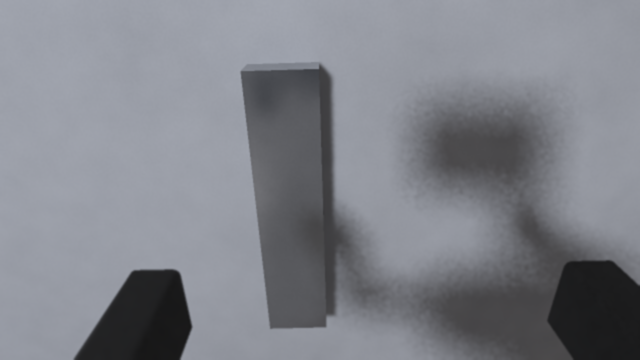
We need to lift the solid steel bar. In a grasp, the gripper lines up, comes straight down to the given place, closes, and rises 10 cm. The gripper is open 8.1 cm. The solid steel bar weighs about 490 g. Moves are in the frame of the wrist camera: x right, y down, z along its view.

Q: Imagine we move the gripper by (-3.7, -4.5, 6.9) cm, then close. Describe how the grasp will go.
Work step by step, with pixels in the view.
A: Open fingertips: (153, 134) and (357, 129)
Their height above the table: 2.0 cm
Way in: clear.
Between the pads: nothing. They close 0.5 cm short of it.
Answer: The fingers miss it, and close on air.

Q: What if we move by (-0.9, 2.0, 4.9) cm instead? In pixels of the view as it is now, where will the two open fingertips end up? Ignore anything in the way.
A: (208, 313) and (442, 309)

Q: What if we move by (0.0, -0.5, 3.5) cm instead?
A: (225, 249) and (486, 243)

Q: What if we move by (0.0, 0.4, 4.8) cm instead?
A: (234, 270) and (470, 265)
